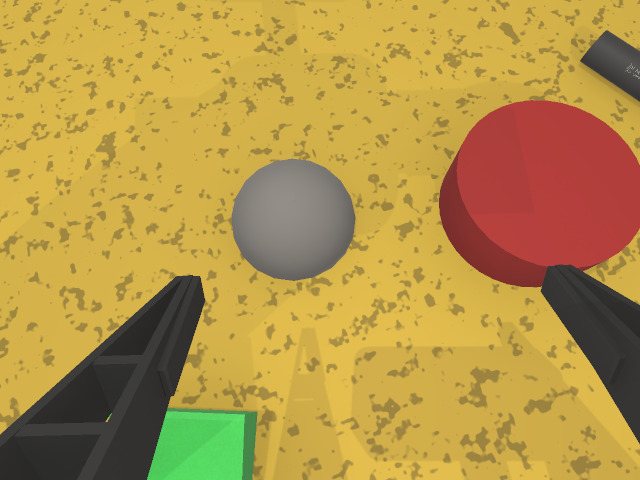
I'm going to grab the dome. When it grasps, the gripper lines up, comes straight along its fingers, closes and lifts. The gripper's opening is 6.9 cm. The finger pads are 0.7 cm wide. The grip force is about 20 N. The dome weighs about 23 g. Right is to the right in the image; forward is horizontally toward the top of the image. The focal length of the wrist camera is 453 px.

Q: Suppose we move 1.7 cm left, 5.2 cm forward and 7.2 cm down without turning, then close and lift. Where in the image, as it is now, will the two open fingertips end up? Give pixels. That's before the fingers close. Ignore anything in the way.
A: (217, 199) and (393, 194)

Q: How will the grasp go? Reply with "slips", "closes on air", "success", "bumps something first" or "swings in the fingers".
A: slips

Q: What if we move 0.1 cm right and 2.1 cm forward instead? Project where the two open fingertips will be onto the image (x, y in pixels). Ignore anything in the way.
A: (217, 192) and (534, 183)

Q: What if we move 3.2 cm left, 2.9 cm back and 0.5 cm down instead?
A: (32, 442) and (389, 432)
